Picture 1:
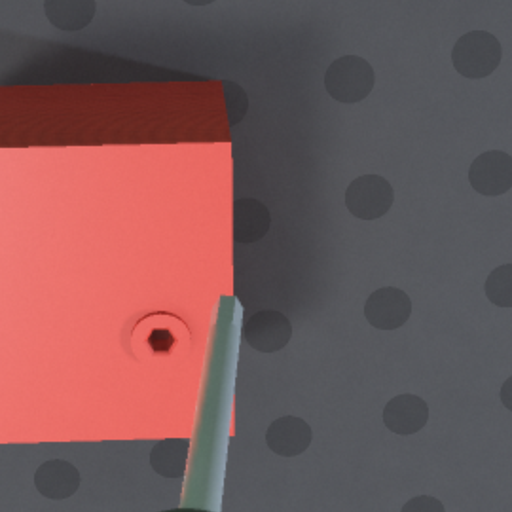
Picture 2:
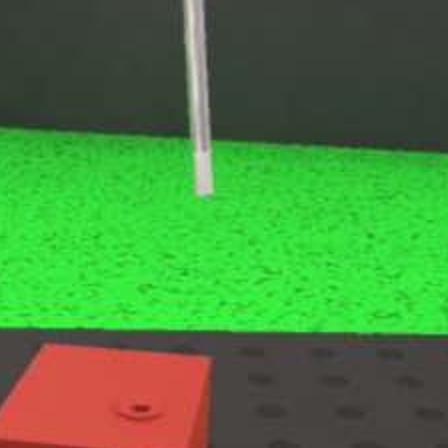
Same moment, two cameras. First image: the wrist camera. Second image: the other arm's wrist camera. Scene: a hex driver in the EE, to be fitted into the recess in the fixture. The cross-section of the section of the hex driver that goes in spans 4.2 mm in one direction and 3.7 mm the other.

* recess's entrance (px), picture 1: (160, 341)
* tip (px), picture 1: (227, 307)
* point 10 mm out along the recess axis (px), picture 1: (161, 369)
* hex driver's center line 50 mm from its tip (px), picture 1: (202, 487)
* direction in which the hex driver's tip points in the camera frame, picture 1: [0.07, -0.28, 0.96]
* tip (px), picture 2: (203, 195)
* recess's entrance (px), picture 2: (140, 406)
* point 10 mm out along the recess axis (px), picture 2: (141, 364)
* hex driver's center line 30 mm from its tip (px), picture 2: (196, 57)
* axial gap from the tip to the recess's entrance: 41.7 mm
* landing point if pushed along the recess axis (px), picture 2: (195, 365)
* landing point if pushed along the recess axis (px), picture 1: (214, 197)
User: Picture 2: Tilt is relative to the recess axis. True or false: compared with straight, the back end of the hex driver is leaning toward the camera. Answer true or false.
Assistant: false
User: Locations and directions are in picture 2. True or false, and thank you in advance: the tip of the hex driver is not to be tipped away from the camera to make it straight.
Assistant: False
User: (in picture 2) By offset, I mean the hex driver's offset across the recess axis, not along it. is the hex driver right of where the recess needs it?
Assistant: yes
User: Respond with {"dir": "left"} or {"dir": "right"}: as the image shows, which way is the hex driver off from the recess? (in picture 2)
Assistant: {"dir": "right"}
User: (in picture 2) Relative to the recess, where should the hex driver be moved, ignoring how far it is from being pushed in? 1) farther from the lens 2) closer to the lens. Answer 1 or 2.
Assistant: 2
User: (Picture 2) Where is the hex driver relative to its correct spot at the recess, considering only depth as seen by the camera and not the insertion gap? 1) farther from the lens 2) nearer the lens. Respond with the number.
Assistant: 1
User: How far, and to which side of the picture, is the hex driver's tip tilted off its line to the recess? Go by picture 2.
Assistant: 5.5° to the right
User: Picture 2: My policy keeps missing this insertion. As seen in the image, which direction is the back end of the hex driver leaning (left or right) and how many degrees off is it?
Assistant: Left, 5.5 degrees
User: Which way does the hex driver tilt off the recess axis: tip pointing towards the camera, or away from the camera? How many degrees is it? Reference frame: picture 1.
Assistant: away, 3.2°
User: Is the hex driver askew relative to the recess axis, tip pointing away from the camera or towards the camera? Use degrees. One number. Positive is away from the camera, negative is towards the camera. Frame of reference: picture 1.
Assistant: +3.2
